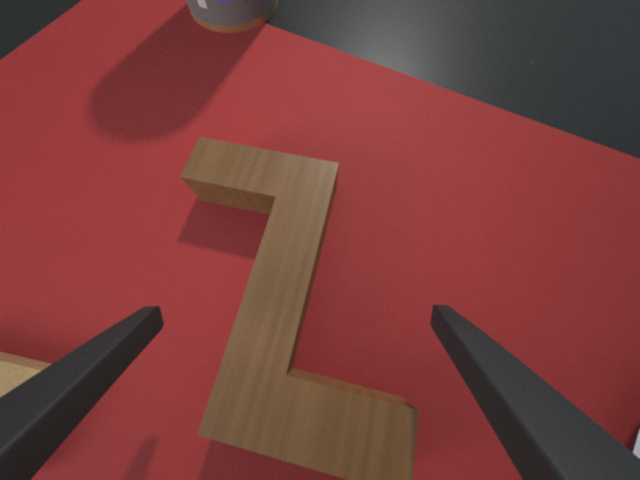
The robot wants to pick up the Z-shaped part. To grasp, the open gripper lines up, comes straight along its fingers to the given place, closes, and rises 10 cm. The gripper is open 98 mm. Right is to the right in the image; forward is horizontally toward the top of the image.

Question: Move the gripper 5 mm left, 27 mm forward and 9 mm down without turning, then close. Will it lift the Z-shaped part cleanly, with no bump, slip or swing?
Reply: No.
